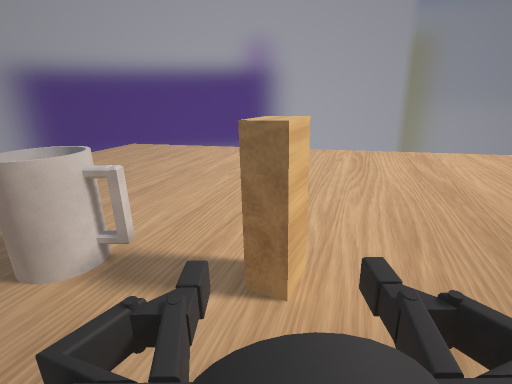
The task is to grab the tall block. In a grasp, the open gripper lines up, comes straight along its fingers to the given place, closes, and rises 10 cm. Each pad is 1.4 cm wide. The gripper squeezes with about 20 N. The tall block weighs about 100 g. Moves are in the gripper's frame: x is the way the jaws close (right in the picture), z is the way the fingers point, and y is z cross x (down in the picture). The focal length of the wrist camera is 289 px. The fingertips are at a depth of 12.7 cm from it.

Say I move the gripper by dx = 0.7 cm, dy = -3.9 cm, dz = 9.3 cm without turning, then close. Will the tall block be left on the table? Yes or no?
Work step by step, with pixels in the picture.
Open fingertips: [236, 151] and [329, 149]
Their height above the table: 10.1 cm
Way in: clear.
The fingers overlap it by 3.4 cm from their tips.
Width at the pads: 4.4 cm
Once gripped, the pads press on it about 5° from head-on.
Weight: about 100 g
Center of mass: [276, 206]
The pads can hold that.
Answer: No

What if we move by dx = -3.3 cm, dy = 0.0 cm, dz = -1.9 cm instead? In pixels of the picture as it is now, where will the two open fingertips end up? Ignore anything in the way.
[116, 306] and [289, 303]

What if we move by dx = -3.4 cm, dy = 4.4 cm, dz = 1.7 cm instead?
[157, 328] and [278, 326]

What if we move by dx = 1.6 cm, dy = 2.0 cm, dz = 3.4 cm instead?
[249, 271] and [364, 268]

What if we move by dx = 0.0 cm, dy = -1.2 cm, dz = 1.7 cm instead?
[213, 234] and [349, 231]

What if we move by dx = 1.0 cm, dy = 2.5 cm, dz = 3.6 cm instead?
[240, 277] and [353, 275]

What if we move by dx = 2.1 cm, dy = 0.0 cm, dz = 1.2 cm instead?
[257, 261] and [396, 258]

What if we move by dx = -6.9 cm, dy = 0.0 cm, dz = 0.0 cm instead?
[53, 279] and [201, 276]
